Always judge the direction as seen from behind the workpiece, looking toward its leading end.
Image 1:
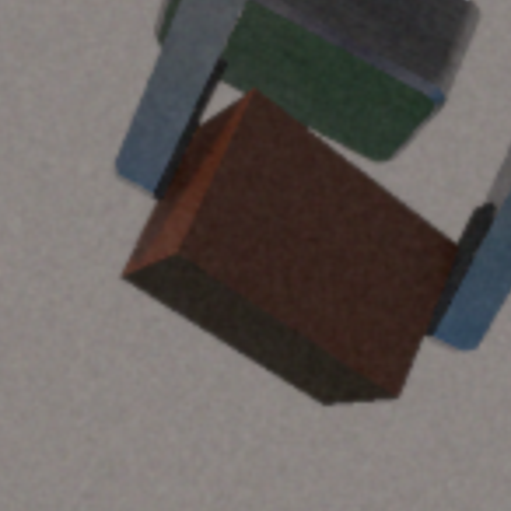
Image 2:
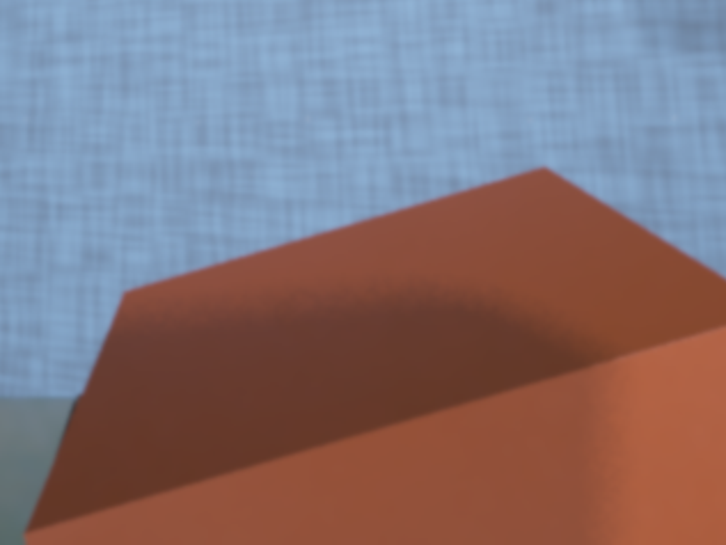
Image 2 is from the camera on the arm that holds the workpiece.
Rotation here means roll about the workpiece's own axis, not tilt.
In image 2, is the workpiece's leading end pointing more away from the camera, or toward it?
Away
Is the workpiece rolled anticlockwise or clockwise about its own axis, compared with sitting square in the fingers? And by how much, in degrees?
Anticlockwise, 17 degrees
